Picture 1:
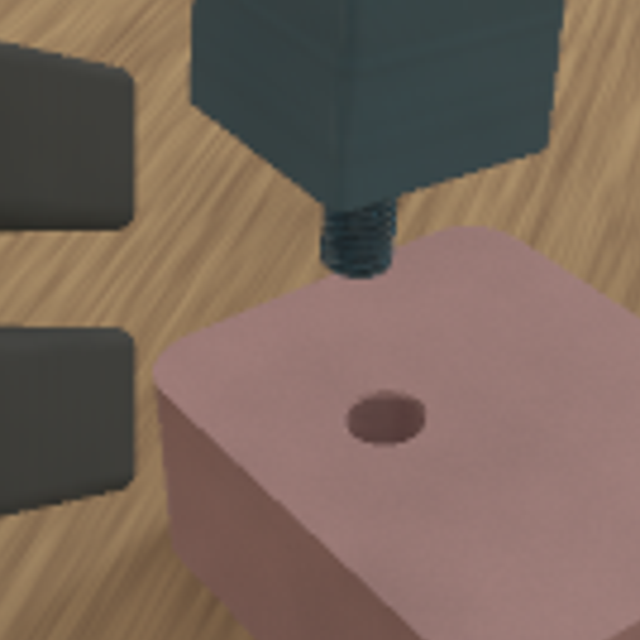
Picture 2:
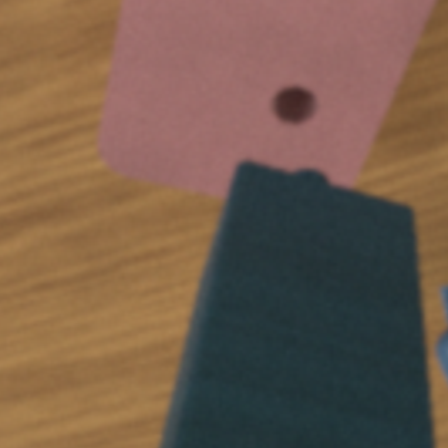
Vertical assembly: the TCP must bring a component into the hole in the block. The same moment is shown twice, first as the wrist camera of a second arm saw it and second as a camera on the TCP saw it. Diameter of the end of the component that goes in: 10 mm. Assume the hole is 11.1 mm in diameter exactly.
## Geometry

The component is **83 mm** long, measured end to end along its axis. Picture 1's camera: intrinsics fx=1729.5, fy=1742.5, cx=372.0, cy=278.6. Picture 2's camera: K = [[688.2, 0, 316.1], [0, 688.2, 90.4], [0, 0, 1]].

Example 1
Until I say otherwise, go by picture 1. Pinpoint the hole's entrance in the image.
(384, 417)

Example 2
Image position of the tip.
(355, 260)

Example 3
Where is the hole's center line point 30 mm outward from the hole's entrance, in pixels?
(382, 234)

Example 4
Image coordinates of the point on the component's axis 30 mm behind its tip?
(372, 50)

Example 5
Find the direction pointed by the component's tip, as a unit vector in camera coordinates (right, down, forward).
[-0.07, 0.84, 0.54]

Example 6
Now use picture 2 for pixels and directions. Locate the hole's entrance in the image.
(295, 106)

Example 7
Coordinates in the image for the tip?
(308, 185)

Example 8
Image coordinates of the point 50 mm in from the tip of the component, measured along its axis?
(290, 385)

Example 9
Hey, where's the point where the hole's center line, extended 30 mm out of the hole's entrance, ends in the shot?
(295, 187)

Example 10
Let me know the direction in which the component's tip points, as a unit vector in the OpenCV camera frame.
[0.05, -0.49, 0.87]

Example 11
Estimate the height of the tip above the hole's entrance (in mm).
26.7 mm

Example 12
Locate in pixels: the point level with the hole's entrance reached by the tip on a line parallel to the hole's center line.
(307, 114)

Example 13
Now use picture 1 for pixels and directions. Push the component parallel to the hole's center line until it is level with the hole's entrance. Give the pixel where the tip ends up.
(359, 421)

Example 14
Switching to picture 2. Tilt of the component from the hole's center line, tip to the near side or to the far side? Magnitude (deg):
far side, 4°

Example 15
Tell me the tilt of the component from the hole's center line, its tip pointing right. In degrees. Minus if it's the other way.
4

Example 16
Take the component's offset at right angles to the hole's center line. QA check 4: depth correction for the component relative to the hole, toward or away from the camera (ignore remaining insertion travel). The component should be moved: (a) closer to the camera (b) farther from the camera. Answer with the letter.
a

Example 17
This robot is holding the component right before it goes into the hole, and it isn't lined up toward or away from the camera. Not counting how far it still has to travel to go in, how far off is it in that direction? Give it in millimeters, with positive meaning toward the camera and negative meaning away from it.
-2.3 mm

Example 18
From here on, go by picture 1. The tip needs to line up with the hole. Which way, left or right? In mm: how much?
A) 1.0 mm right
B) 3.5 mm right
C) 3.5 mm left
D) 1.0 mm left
B

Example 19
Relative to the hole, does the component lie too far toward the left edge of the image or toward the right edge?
It lies too far toward the left edge.
